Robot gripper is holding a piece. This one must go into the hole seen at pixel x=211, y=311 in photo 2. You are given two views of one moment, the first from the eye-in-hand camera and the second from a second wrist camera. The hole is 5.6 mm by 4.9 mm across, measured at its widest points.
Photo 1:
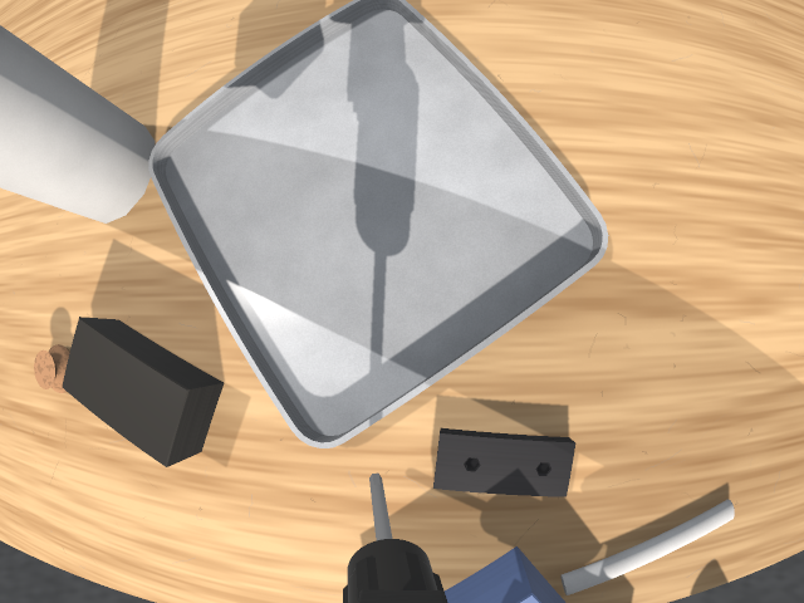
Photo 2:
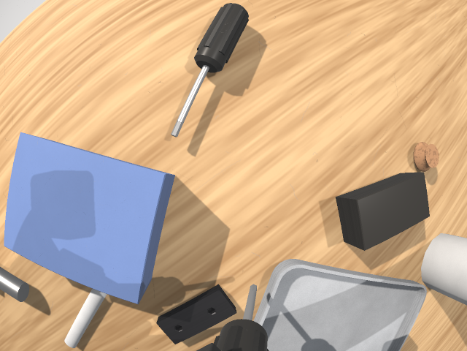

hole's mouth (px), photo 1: (472, 464)
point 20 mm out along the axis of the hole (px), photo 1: (475, 480)
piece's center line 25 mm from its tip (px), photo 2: (250, 305)
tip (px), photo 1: (375, 477)
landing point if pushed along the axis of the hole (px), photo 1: (380, 468)
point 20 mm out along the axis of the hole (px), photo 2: (212, 325)

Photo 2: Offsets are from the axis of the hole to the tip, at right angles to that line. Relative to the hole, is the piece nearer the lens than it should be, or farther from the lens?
Nearer

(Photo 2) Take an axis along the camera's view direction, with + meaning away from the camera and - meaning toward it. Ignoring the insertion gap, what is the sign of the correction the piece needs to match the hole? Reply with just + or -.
+
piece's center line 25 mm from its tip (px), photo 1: (380, 511)
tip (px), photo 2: (253, 287)
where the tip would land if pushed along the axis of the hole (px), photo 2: (250, 280)

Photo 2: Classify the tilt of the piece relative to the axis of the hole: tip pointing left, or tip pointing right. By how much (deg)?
15° right

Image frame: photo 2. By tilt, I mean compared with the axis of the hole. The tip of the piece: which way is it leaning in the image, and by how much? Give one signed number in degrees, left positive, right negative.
-15°
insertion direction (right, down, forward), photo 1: [0.10, 0.08, 0.99]

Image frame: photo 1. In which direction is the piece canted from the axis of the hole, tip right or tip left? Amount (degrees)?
13° left
